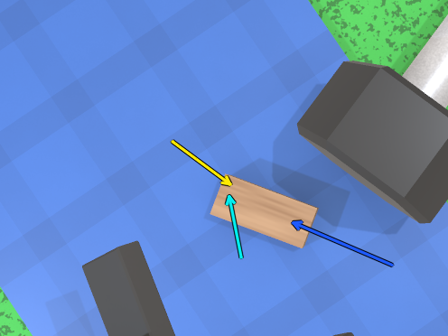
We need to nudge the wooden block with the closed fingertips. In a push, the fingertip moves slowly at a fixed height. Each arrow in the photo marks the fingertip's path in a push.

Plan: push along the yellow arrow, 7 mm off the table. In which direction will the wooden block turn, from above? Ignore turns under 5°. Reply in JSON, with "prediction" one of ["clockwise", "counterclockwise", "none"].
{"prediction": "none"}

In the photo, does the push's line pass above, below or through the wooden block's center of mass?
Through it

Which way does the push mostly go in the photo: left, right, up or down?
right

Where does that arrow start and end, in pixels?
From (172, 141) to (230, 184)
